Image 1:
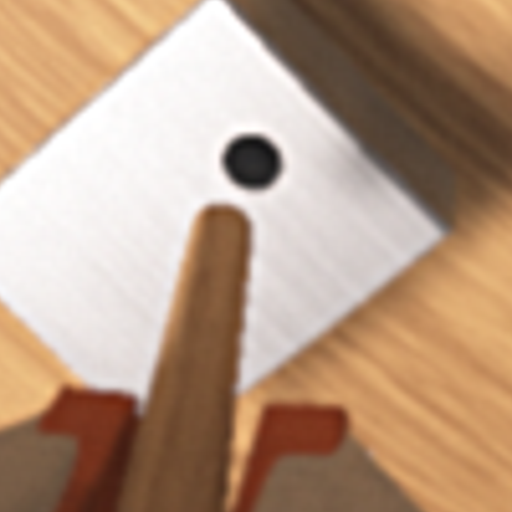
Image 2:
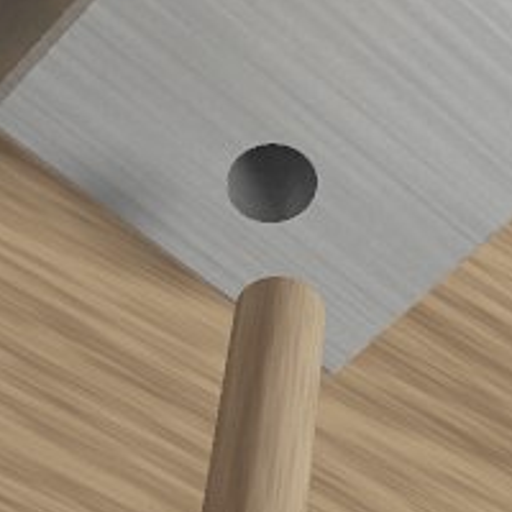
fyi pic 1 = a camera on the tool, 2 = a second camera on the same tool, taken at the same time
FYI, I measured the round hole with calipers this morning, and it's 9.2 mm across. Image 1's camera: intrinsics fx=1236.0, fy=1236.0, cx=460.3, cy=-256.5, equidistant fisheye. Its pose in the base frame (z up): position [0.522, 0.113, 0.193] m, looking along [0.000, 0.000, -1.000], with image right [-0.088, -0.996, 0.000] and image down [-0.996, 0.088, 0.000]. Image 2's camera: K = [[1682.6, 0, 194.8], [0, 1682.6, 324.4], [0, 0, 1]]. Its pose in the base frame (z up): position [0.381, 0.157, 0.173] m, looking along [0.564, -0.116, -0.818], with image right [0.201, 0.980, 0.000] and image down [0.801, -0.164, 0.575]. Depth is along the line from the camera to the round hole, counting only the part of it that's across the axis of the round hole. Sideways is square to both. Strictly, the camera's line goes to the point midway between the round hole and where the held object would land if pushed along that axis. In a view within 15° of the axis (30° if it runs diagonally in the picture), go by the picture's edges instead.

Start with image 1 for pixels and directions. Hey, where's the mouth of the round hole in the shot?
(252, 162)
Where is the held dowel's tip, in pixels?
(222, 228)
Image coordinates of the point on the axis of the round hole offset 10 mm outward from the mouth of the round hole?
(240, 186)
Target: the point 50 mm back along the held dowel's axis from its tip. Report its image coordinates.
(189, 417)
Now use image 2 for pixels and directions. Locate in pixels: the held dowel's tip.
(280, 306)
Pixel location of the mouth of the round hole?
(271, 183)
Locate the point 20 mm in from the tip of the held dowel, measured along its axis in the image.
(261, 460)
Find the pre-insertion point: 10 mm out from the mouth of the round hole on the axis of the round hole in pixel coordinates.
(275, 237)
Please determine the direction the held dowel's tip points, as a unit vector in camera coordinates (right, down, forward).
[0.12, -0.62, 0.78]
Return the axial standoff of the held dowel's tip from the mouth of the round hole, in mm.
23 mm
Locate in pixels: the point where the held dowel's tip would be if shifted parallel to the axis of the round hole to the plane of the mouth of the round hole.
(271, 175)
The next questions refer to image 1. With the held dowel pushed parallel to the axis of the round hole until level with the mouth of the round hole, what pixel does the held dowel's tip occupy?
(252, 168)
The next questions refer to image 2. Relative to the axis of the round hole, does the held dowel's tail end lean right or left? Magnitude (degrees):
Left, 7.0°
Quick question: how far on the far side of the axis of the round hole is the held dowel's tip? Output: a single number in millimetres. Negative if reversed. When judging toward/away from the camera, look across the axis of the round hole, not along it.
-1
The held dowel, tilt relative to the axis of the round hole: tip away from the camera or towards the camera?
Towards
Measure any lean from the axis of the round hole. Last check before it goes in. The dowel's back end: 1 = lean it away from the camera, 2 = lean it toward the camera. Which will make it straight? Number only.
2
